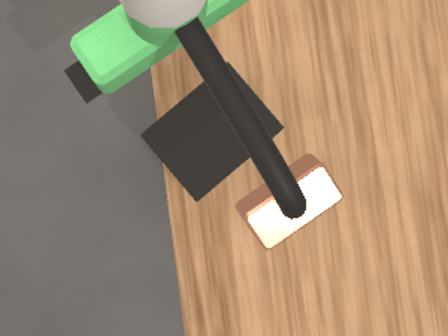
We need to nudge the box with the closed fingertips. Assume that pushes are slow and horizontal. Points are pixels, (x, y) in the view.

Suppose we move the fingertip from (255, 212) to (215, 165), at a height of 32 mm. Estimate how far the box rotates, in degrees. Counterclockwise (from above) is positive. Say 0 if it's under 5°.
-11
